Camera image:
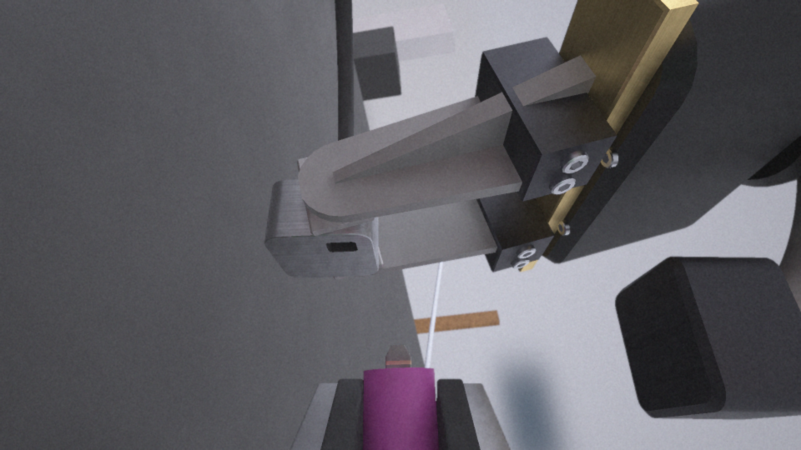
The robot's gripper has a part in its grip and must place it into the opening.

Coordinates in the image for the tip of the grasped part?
(398, 345)
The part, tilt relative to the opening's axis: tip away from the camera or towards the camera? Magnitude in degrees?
Towards, 5°
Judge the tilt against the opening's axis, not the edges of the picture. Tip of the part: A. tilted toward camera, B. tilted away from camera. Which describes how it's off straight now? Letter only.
A
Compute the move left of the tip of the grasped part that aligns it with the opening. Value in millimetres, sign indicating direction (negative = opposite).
13.8
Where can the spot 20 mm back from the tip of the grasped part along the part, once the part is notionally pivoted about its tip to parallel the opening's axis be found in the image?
(400, 436)
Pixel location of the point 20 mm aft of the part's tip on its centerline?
(400, 436)
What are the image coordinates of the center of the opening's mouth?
(342, 247)
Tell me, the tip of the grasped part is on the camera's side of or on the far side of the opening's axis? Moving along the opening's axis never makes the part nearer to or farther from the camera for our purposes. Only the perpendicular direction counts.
Far side
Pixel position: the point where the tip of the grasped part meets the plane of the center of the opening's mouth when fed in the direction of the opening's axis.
(396, 269)
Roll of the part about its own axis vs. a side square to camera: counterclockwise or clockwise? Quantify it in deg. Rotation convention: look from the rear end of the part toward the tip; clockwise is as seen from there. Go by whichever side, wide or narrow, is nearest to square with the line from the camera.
Counterclockwise, 4°
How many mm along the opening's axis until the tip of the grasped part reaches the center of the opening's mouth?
20.3 mm
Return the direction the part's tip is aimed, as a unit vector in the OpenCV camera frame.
[-0.03, -0.92, 0.40]
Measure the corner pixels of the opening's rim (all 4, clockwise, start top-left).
(325, 243), (354, 241), (357, 251), (329, 252)
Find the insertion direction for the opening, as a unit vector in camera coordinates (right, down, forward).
[-0.03, -0.87, 0.48]
